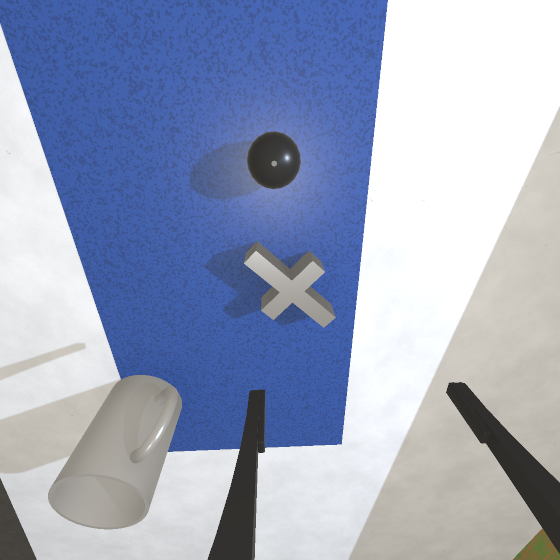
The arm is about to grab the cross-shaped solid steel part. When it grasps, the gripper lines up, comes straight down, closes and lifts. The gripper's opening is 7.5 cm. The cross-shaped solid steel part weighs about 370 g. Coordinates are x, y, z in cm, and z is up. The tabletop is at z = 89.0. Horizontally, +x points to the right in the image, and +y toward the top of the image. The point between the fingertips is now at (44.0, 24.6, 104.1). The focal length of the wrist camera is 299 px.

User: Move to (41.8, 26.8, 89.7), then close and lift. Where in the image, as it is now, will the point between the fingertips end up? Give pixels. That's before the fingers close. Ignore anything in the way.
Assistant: (286, 233)

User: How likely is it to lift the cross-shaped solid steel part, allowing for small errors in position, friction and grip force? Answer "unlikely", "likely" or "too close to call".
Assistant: unlikely

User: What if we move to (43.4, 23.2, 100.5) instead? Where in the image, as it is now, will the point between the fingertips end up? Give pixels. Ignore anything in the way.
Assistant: (326, 358)

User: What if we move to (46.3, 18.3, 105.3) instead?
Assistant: (398, 509)

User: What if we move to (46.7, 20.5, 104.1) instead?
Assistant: (403, 453)

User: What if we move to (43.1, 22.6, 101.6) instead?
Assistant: (322, 381)
